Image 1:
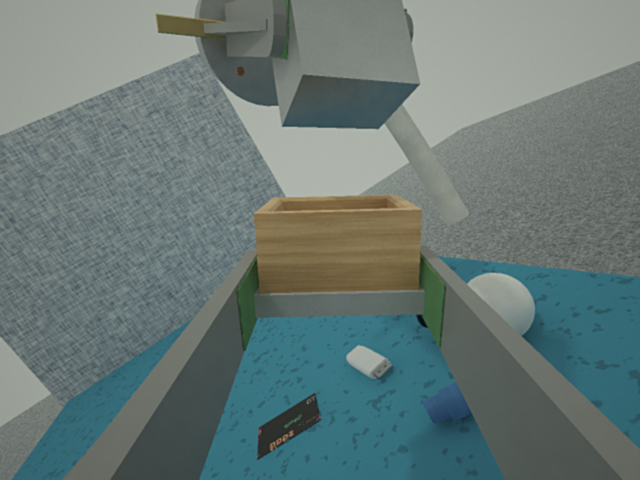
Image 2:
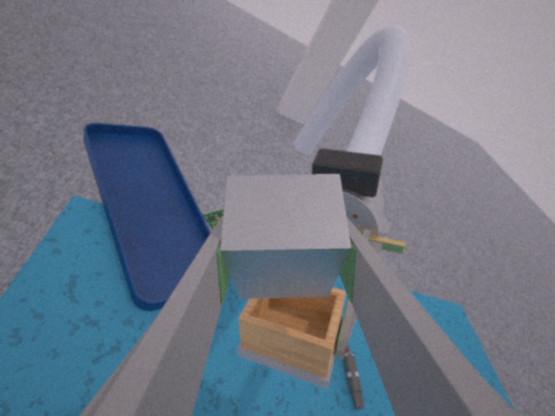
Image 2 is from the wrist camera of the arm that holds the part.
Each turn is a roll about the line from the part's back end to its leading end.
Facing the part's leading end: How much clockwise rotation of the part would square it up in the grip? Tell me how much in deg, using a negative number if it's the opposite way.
0

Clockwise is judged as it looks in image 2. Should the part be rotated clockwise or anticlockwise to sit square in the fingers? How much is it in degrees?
0°

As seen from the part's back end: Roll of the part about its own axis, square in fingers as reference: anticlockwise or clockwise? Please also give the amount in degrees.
0°
